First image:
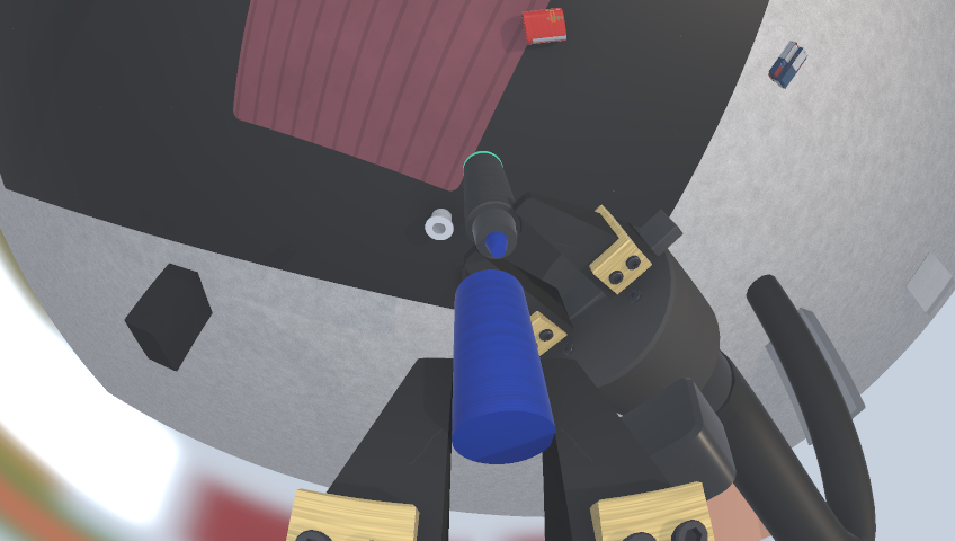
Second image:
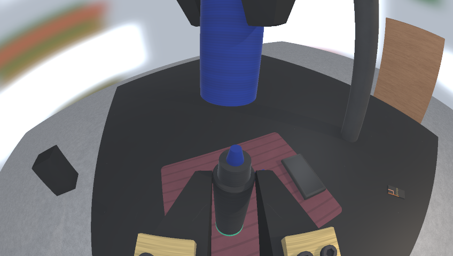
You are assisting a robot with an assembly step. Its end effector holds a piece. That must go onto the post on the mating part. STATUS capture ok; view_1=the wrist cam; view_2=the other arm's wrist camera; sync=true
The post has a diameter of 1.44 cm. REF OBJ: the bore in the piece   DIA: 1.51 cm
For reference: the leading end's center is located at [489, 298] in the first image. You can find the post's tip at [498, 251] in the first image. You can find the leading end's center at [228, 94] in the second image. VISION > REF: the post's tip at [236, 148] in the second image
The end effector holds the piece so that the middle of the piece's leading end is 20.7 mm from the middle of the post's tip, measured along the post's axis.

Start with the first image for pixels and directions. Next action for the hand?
Tilt the piece's tail end 3.0° further from the camera, pivoting on its leading end. Shift the piece 4.2 mm to the right. Then slide it straight on.

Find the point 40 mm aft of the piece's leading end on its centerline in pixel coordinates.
[504, 438]

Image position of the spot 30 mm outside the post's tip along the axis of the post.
[510, 320]

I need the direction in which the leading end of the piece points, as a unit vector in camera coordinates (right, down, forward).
[-0.03, -0.52, 0.85]

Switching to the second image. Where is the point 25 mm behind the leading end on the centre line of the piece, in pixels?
[232, 11]

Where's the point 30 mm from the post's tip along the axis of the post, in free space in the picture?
[241, 68]

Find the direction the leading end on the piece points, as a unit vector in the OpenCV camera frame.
[-0.04, 0.82, 0.56]

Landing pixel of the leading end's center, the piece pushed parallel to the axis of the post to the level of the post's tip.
[227, 143]

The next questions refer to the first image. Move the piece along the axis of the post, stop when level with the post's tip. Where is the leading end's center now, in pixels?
[484, 254]

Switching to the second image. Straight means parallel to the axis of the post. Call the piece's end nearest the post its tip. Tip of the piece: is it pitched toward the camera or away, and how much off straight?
Toward, 2.5°

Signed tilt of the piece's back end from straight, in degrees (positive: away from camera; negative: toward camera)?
+2.5°

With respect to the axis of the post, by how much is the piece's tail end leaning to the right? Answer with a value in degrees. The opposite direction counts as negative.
1.6
